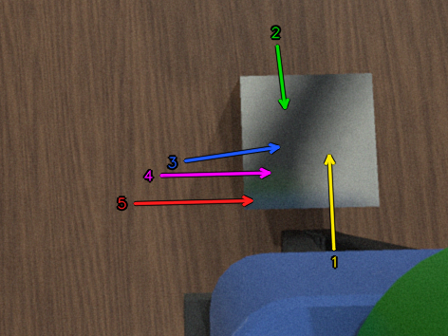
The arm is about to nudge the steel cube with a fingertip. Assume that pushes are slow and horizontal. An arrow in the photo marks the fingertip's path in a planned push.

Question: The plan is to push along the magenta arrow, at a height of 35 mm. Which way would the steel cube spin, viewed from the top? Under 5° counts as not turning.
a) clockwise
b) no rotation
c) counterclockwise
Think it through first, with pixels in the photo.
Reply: The push goes from (161, 175) to (268, 172).
In the photo, it goes mostly right.
The center of mass is at (295, 143). Projected to the push's height, it's at (300, 142).
The push's line passes below the center of mass.
Pushing right, below the center of mass, turns it counterclockwise.
Answer: c
